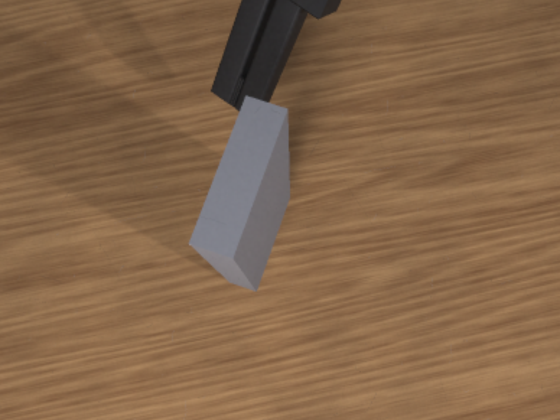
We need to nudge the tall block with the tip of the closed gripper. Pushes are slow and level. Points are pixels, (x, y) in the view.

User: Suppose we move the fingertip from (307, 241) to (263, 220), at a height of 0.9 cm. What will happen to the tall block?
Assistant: It slides, and turns counterclockwise by about 40° (seen from above).
